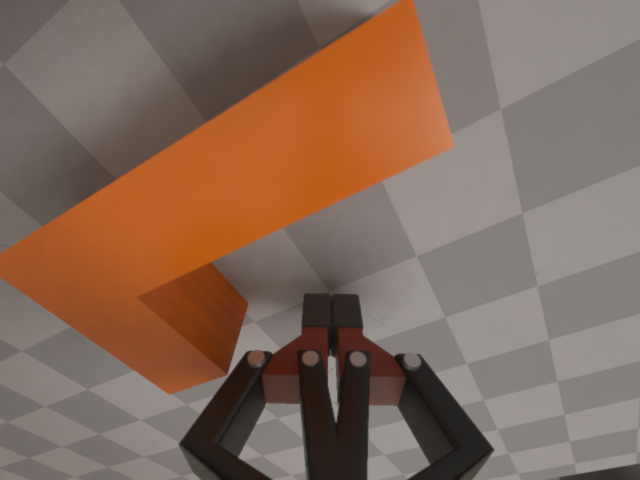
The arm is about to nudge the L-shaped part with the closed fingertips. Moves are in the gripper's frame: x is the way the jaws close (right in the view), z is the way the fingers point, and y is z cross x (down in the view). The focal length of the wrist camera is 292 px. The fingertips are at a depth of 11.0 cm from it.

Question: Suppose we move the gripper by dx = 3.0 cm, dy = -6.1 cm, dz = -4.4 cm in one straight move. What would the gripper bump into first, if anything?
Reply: Nothing
